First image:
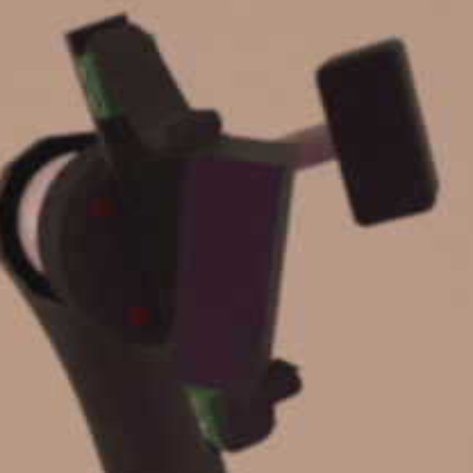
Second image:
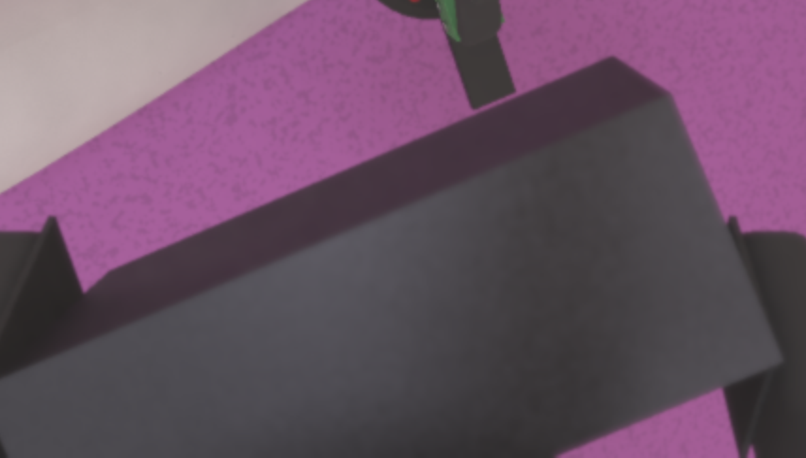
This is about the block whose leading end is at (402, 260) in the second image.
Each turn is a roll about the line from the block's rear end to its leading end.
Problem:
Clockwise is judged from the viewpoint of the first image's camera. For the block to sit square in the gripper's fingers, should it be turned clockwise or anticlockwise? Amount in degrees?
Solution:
Anticlockwise, 23 deg
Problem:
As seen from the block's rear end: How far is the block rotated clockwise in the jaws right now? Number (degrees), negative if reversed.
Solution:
-23
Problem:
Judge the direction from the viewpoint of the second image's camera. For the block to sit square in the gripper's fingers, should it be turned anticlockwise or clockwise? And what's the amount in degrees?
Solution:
Clockwise, 23 deg
